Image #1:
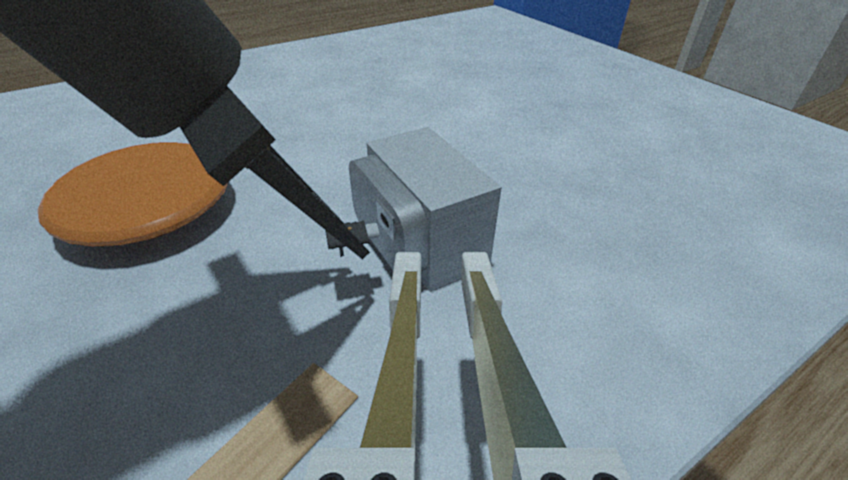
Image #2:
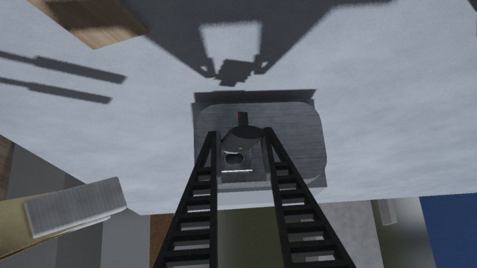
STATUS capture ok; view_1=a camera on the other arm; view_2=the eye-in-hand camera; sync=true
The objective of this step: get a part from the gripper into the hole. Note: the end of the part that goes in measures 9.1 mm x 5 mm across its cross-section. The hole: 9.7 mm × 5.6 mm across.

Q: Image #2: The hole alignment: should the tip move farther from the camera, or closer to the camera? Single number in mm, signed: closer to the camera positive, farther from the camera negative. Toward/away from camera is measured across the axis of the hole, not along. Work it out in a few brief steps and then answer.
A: Image #2: tip at [231, 149], hole at [234, 158]
Image #1: tip at [377, 230], hole at [384, 220]
Let g be the gap along the axis, d the offset away from image #2's camera, and s the offset to the right in image #2
s ≈ -2.4 mm
In image #2 it looks 4.4 mm out along the axis: 0.3 g + 0.95 d + 0.02 s = 4.4
In image #1 it looks 4.9 mm out along the axis: 0.95 g + 0.25 d + 0.19 s = 4.9
Solving: g = 4.8 mm, d = 3.2 mm
Answer: 3.2
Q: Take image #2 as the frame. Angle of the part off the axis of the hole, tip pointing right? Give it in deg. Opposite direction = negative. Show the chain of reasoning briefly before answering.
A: Tip at [231, 149]
20 mm back along its center line: [243, 136]
If it were straight, that would be at [233, 135]
The difference has a component of 10.6 px right
At about 2.12 px/mm, that's 10.6 / 2.12 = 5.0 mm
Its tail end leans asin(5.0 / 20) = 14° that way, so its tip points left
Answer: -14
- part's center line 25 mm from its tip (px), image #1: [328, 237]
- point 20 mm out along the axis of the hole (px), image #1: [348, 232]
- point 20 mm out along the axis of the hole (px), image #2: [236, 145]
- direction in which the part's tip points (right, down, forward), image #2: [-0.32, 0.34, 0.89]
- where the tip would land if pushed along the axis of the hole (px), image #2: [230, 152]
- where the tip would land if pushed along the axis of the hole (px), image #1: [386, 227]
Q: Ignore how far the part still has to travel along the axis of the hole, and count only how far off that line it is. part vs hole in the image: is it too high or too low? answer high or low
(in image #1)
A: low
